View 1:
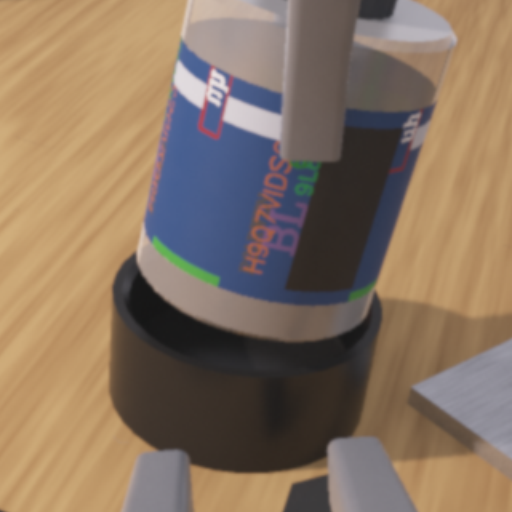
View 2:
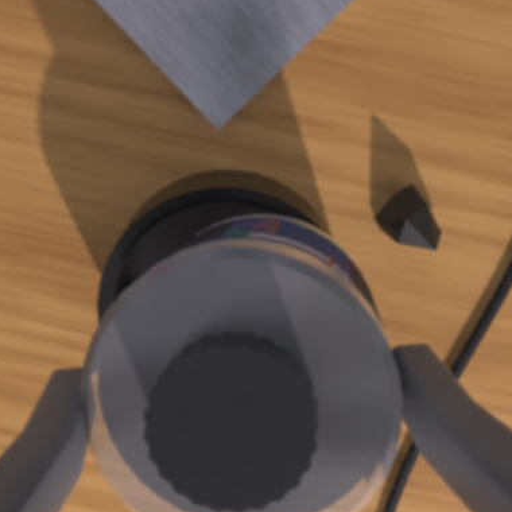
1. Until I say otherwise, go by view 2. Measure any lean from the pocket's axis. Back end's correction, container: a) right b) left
a
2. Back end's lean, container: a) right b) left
b
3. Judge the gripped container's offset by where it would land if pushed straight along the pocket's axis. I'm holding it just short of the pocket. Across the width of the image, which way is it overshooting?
To the right.
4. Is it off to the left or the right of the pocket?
right
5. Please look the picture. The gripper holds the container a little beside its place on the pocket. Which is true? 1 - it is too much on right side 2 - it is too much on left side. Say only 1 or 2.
1
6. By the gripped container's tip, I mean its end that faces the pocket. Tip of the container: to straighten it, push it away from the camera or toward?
Toward
